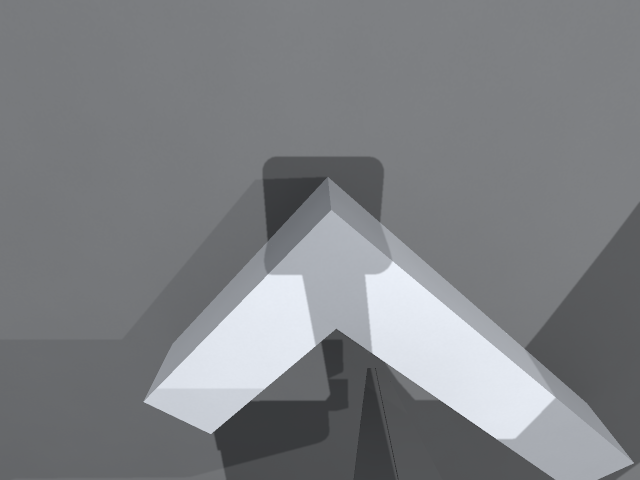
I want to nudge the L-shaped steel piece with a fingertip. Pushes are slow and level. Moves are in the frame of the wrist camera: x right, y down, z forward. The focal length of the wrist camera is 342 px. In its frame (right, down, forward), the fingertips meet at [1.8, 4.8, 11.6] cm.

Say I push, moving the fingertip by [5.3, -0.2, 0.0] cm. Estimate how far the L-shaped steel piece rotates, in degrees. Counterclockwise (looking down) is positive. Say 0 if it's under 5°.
14
